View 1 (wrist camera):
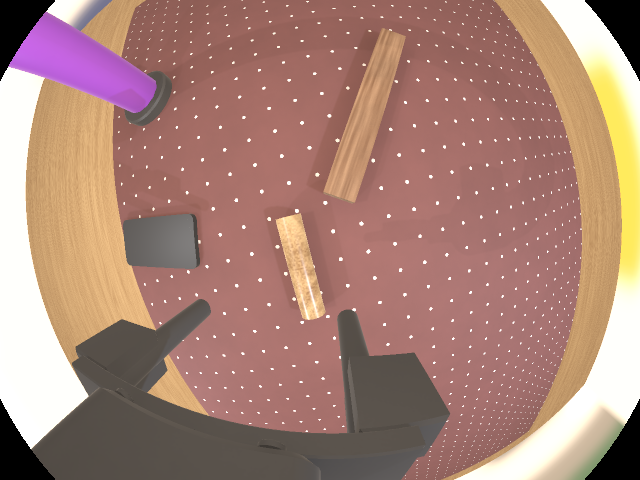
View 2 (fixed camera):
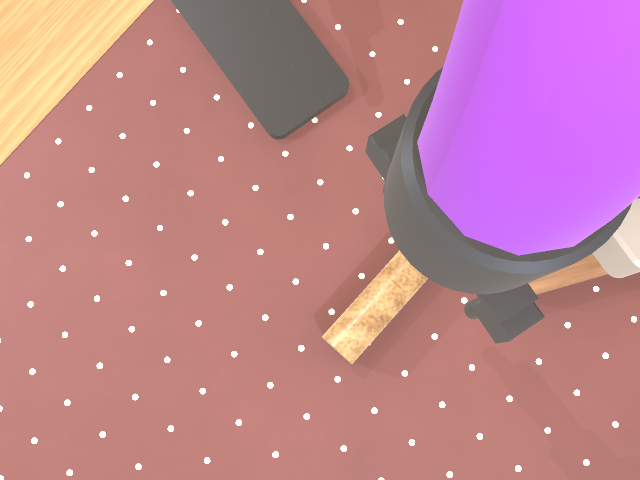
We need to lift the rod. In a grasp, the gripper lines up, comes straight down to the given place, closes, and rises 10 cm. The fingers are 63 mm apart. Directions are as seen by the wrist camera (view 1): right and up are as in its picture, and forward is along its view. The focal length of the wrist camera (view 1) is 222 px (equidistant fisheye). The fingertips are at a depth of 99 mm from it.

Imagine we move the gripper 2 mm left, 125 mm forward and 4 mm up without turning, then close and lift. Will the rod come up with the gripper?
No
